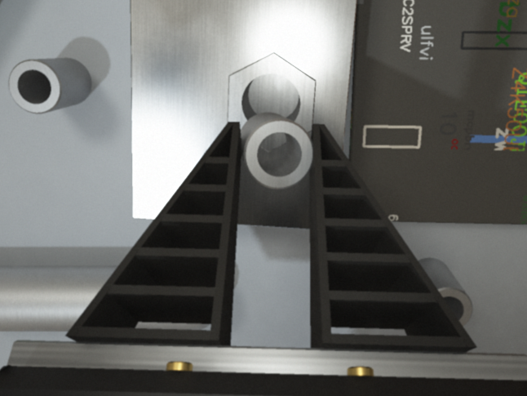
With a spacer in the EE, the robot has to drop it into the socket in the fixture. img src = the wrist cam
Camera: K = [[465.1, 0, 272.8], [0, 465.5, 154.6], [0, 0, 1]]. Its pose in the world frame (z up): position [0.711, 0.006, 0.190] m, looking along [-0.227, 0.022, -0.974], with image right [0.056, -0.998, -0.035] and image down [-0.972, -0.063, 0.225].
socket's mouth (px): (270, 103)
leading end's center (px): (267, 142)
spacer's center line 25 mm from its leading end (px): (278, 153)
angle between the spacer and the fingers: 50°
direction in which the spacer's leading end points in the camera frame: [-0.13, -0.16, 0.98]
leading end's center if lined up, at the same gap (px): (269, 106)
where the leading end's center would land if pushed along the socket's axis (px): (268, 137)
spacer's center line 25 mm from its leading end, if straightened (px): (263, 160)
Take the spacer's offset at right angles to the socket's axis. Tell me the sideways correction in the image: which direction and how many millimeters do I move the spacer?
Right, 1 mm
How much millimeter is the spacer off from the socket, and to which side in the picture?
1 mm to the left
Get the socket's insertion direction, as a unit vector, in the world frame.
[0.00, 0.00, -1.00]
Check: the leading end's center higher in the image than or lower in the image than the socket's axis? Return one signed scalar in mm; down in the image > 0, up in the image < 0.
12
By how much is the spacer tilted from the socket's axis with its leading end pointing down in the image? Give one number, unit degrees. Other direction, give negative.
4
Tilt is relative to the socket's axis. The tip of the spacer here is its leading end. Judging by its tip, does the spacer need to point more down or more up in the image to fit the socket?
up
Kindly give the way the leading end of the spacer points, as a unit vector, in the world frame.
[-0.08, 0.16, -0.98]
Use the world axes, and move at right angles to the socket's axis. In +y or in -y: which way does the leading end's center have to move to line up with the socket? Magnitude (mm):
0 mm
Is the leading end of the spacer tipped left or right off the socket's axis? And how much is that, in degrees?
left, 10°
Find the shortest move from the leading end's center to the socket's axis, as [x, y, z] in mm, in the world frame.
[11.7, 0.0, 0.0]
